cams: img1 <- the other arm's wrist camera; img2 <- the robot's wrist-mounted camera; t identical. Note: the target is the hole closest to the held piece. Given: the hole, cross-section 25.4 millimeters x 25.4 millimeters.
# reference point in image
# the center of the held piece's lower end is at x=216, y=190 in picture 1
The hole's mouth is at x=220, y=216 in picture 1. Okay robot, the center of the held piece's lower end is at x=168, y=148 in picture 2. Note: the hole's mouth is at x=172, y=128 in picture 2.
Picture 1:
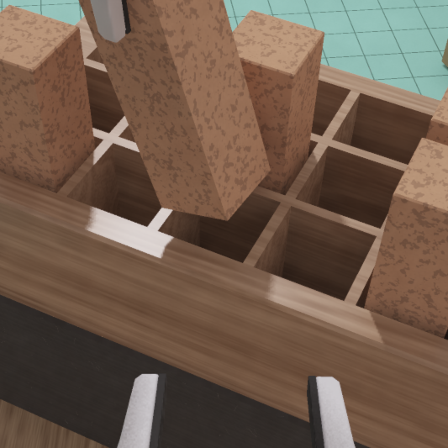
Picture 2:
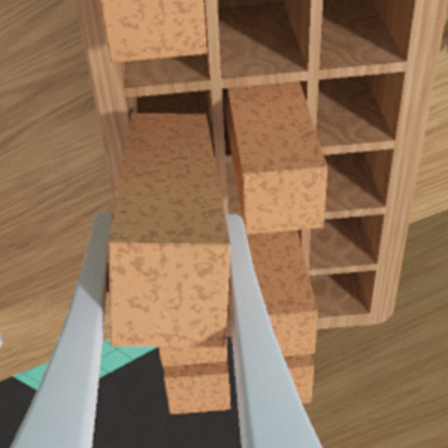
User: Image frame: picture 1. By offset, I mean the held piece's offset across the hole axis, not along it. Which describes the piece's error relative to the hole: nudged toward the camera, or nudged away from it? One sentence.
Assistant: It's nudged toward the camera.

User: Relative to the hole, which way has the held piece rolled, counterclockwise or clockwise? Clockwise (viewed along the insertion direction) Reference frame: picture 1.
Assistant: clockwise

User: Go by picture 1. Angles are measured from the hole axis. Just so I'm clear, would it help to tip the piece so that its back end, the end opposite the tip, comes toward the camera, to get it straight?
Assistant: Yes

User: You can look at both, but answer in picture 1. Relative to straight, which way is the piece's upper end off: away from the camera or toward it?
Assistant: Its upper end is off away from the camera.

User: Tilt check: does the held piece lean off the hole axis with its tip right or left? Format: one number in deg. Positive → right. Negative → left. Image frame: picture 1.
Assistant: 17

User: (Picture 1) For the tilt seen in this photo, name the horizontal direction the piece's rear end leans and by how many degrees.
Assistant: Left, 17°
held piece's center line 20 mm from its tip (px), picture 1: x=194, y=125
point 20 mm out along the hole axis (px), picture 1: x=221, y=160
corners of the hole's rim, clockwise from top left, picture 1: x=199, y=173, x=280, y=202, x=242, y=263, x=157, y=231
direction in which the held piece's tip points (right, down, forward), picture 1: [0.25, 0.69, 0.68]
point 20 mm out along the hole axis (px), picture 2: x=174, y=169
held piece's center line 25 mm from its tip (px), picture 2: x=168, y=179
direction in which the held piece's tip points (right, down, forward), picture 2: [-0.01, -0.36, 0.93]
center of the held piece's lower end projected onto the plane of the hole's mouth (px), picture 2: x=167, y=127
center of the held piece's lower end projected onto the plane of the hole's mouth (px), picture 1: x=216, y=219
